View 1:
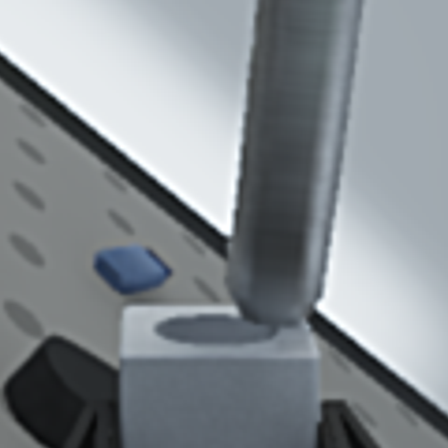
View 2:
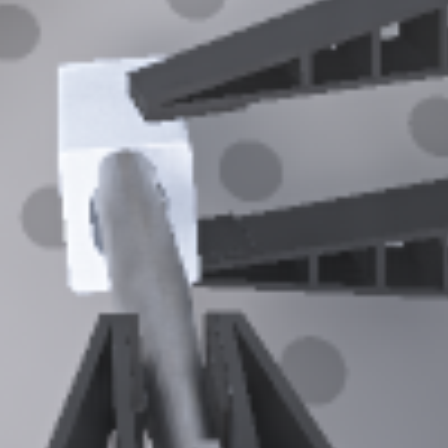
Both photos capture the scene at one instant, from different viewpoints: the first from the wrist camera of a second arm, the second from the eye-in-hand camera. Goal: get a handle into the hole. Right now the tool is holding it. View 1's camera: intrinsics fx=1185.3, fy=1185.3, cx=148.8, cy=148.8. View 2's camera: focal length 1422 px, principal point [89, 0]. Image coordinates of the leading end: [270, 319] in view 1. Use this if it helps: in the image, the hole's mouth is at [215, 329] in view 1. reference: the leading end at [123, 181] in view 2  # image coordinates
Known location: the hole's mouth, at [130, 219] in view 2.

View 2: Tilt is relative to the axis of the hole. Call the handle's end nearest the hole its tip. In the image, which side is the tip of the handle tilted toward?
Left
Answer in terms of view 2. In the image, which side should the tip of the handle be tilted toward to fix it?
Right
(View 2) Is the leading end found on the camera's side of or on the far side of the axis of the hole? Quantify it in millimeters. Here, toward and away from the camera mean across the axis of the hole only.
camera's side, 7 mm
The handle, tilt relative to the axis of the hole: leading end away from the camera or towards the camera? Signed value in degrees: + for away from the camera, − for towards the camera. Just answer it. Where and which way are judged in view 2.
5.4
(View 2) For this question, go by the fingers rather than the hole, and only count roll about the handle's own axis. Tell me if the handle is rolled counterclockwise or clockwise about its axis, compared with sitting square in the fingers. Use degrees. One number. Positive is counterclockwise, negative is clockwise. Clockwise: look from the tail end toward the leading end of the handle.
0.2
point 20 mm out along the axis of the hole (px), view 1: [217, 175]
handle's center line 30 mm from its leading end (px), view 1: [298, 88]
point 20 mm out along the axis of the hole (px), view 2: [136, 283]
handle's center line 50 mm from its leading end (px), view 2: [156, 322]
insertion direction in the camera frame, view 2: [-0.02, -0.30, 0.95]
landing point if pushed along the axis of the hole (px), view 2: [123, 178]
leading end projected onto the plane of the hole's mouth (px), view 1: [270, 327]
